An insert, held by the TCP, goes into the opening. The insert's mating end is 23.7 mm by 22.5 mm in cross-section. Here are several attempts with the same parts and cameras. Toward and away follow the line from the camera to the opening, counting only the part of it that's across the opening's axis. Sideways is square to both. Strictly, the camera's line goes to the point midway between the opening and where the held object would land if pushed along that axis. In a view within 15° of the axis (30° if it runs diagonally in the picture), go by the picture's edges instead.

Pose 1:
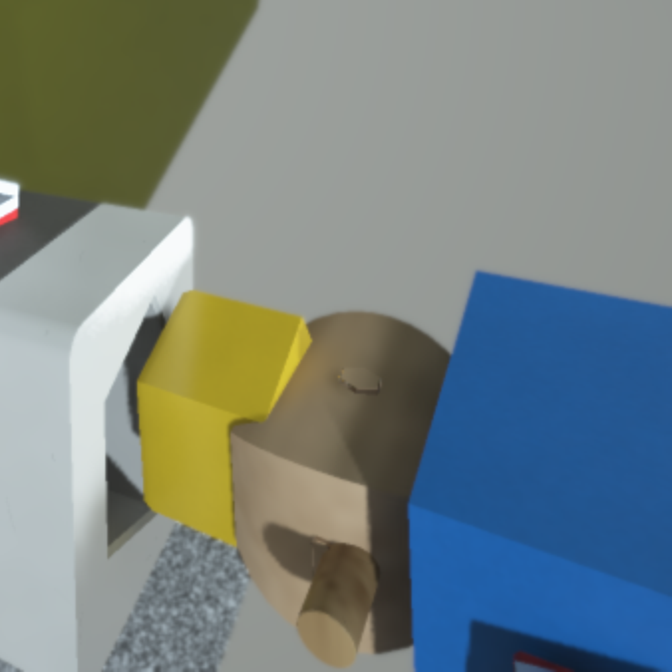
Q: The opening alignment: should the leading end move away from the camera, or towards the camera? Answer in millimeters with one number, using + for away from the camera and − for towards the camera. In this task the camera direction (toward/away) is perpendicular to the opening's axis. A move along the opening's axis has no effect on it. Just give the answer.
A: -3.9

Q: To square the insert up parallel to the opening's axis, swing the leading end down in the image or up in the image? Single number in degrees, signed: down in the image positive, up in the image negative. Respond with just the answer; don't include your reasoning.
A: 2.3

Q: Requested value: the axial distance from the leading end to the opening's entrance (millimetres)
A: 2.0

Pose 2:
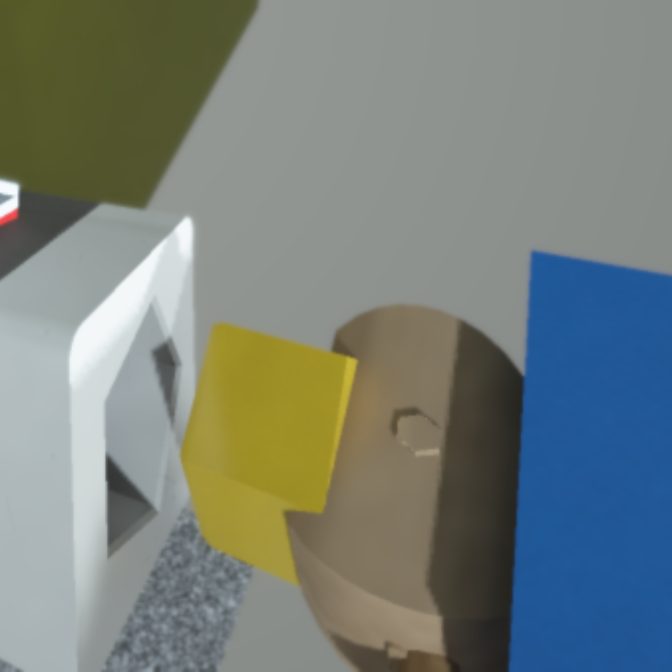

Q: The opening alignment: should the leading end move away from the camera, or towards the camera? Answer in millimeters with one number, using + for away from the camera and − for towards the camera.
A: -2.7

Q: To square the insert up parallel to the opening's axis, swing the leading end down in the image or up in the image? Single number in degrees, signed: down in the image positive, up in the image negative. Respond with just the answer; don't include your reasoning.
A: 2.7

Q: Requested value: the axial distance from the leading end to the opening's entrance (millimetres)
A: 7.5

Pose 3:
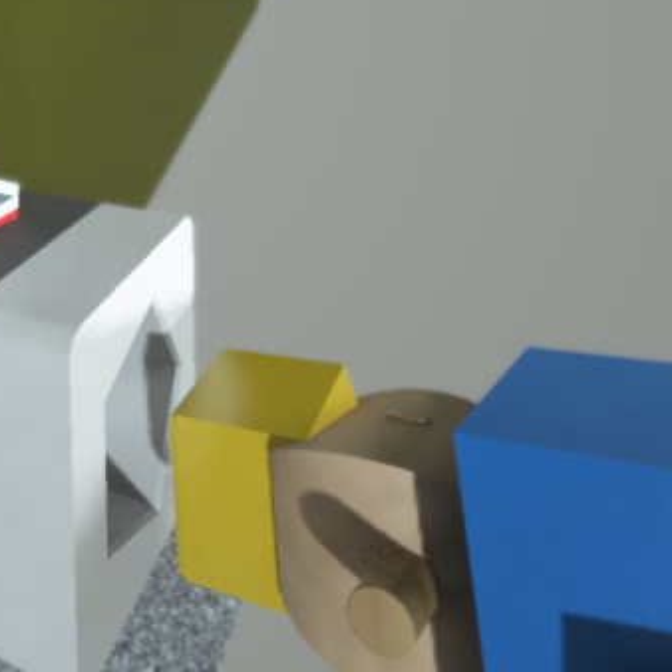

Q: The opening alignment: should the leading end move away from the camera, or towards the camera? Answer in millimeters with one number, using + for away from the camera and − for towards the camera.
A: -1.6

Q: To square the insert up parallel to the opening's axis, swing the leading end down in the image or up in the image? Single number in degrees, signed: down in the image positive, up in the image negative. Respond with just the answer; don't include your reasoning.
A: -4.4

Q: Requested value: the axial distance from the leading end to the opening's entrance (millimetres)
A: 7.7

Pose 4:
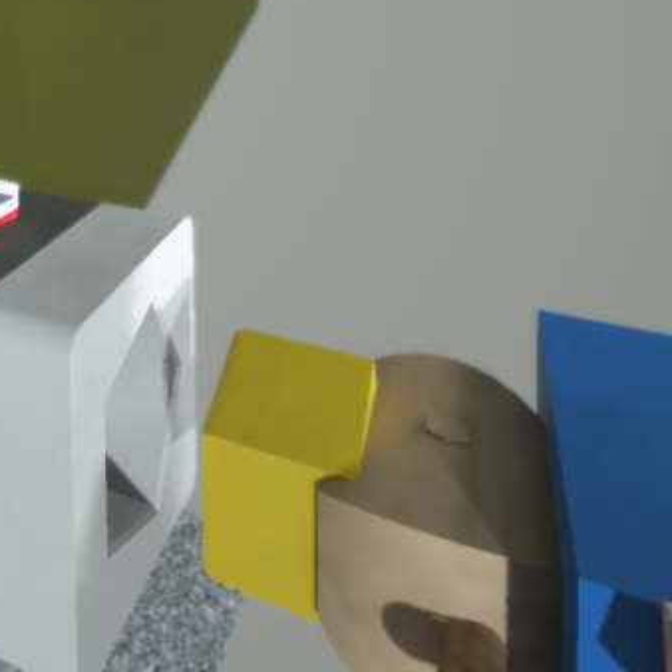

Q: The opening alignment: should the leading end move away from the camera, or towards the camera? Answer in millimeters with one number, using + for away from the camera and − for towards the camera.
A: 0.2

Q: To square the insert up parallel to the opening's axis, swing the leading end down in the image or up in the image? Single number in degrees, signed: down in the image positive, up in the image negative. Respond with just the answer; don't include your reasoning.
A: 0.3

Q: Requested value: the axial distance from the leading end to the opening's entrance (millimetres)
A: 9.4

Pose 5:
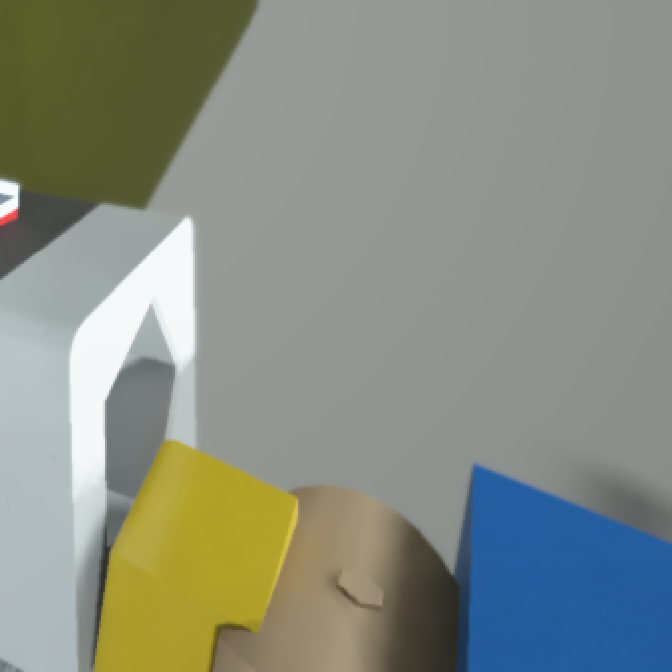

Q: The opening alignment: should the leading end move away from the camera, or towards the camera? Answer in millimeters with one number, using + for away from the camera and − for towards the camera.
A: 0.1

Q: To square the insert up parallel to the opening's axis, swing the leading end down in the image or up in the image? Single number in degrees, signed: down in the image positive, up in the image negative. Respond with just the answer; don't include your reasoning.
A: 7.0

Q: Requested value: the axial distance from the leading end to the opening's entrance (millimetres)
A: 1.7

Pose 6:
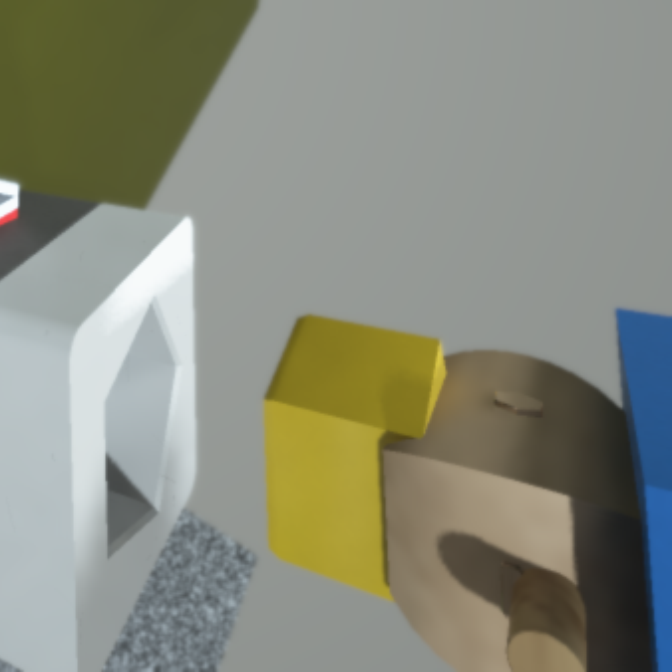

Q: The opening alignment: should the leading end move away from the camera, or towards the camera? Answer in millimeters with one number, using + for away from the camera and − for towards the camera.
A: -1.2

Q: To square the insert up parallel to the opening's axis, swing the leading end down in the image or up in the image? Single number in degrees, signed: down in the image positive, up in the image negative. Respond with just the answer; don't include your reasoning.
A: -0.6

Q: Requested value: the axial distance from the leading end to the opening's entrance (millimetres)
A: 15.5

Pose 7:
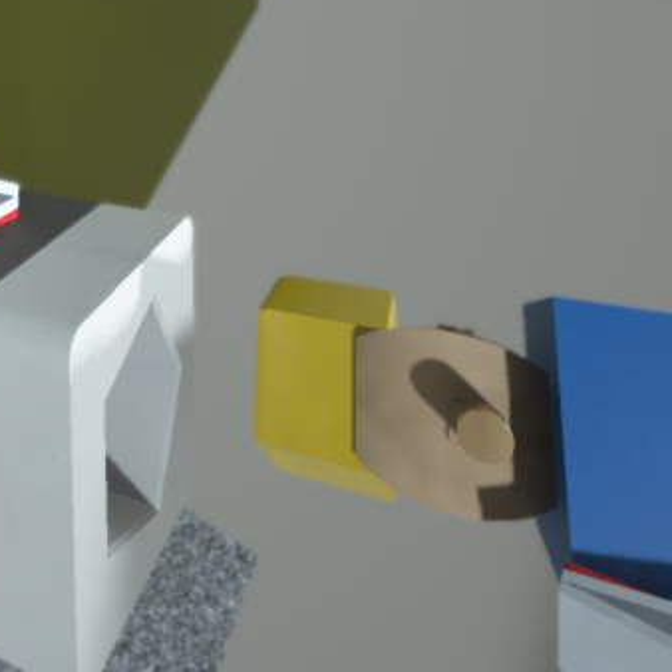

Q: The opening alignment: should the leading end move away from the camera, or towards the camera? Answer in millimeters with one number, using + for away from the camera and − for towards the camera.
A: -16.5

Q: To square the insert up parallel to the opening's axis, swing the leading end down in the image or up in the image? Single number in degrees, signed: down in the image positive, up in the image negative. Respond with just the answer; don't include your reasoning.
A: -2.3

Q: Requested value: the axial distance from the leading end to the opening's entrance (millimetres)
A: 9.9

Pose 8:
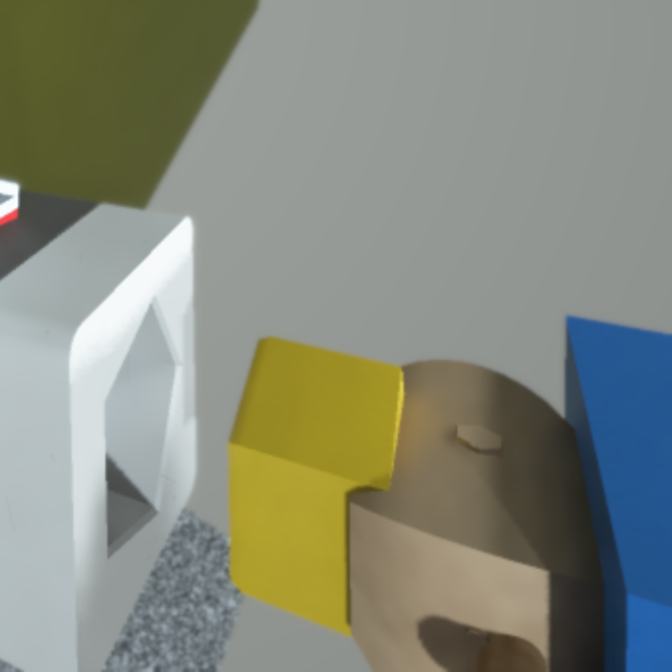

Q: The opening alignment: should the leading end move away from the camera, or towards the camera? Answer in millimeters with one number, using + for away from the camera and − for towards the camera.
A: 0.0

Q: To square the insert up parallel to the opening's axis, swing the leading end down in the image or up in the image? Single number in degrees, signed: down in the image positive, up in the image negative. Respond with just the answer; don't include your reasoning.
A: 0.0

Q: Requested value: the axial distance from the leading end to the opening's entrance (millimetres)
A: 12.0
